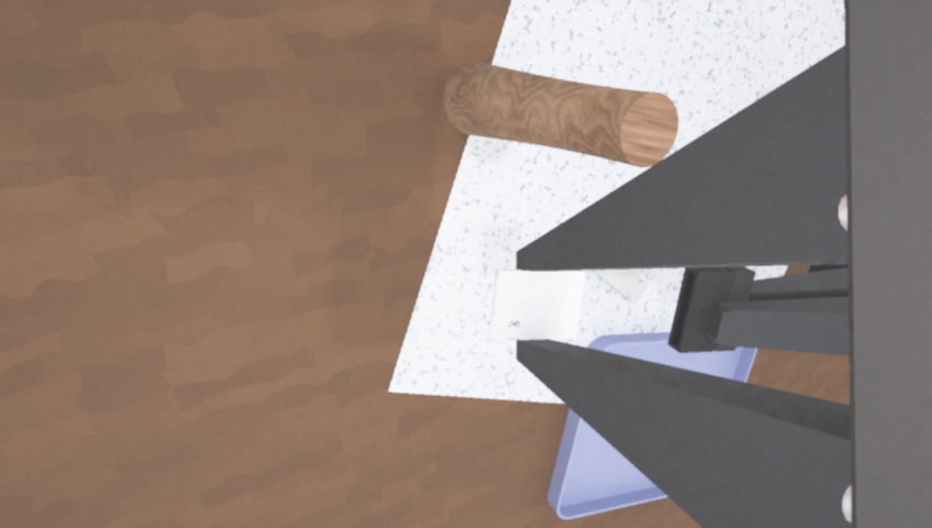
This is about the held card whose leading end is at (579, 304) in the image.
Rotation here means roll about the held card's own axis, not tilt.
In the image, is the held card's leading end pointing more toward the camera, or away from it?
Away
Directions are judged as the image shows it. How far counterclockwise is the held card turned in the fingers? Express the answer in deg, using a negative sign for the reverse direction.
-16
